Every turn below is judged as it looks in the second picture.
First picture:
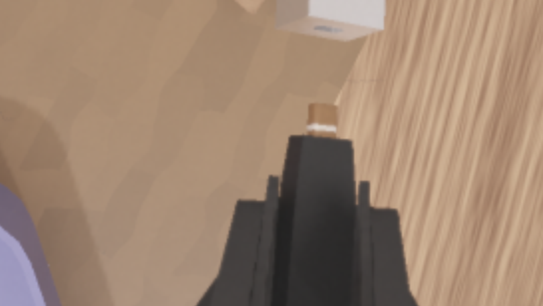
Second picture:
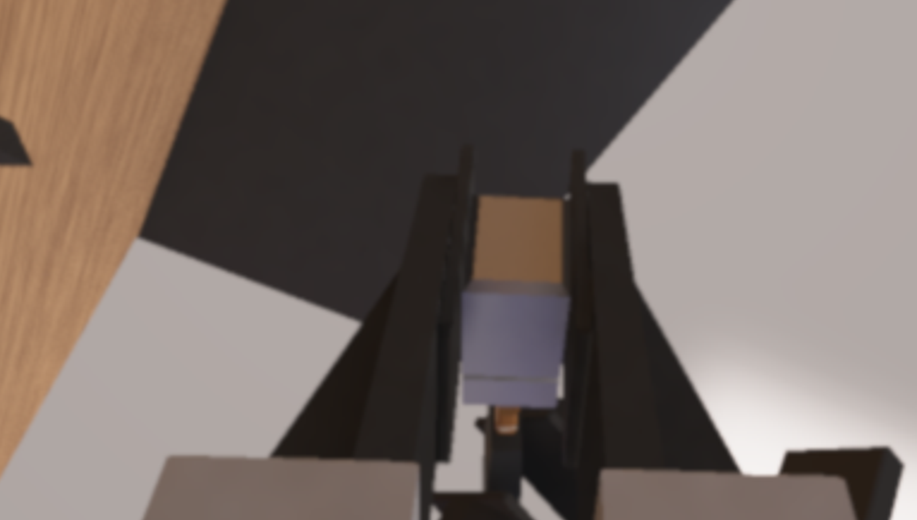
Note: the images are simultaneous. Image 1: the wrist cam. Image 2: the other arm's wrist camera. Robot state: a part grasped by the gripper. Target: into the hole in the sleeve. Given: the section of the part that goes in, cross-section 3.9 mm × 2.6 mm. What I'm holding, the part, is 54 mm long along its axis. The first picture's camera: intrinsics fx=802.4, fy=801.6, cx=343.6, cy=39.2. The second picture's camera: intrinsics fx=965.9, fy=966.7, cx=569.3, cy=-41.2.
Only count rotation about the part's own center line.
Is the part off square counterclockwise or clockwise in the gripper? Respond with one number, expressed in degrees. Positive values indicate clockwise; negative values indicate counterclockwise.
-32
